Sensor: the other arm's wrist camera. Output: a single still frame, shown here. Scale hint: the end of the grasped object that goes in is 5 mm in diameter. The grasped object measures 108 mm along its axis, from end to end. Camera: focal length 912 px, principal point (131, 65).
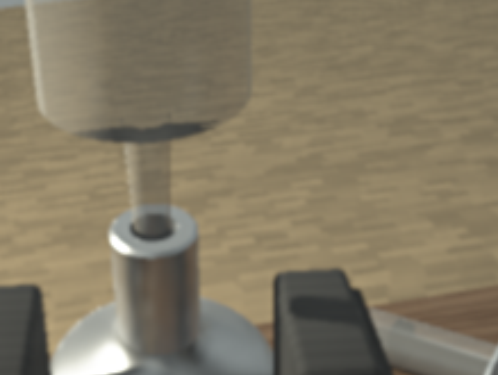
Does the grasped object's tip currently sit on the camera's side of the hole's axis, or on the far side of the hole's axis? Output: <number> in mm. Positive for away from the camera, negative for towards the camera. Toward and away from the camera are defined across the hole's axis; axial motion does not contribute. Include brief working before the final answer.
Tip at (152, 224), hole at (153, 227)
Gap along the axis ≈ 3.9 mm
Pushed straight in, it lands at (154, 253)
Its miss has a component of 26.5 px towards the camera
Scale that way ≈ 5.33 px/mm
Offset = 26.5 / 5.33 = 5.0 mm
So: -5.0
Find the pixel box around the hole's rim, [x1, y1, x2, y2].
[129, 213, 177, 241]
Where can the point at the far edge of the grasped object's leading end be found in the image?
(151, 213)
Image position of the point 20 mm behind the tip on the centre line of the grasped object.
(142, 56)
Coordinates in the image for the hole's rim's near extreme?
(154, 241)
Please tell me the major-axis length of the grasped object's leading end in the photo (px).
37 px
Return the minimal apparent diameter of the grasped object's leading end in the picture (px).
22 px
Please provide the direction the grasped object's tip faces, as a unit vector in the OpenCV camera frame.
[0.06, 0.90, 0.43]
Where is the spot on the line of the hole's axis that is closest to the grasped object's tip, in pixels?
(151, 198)
